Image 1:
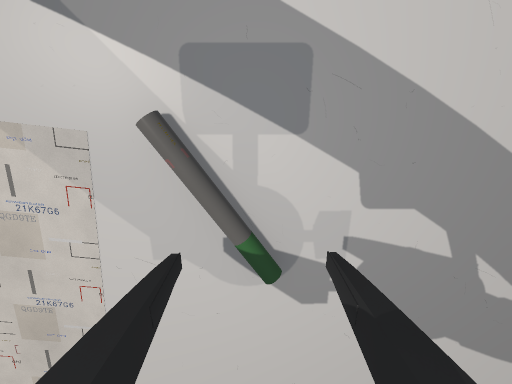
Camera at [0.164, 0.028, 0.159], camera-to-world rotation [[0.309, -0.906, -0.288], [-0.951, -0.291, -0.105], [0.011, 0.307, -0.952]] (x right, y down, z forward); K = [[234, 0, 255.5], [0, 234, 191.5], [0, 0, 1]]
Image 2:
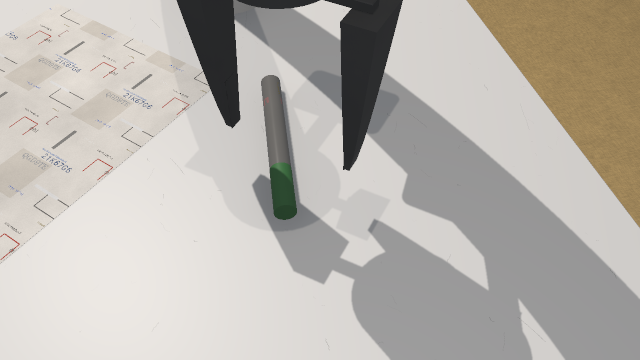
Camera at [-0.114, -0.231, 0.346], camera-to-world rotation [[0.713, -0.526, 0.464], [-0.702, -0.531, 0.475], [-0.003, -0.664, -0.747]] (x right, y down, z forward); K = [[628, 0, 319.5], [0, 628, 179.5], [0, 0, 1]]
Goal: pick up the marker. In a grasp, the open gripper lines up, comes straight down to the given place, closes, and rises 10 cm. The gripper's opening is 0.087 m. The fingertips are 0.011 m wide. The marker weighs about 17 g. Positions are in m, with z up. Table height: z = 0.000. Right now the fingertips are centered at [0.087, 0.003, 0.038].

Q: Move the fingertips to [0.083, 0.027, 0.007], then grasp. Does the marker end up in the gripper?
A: Yes
